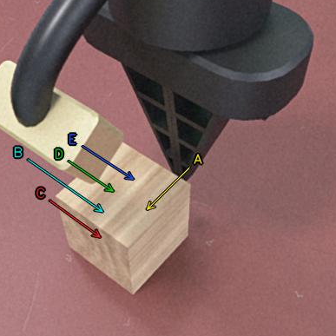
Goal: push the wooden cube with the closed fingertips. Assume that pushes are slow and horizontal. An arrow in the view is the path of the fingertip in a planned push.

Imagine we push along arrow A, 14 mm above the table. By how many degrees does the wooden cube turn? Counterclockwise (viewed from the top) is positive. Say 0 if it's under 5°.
0
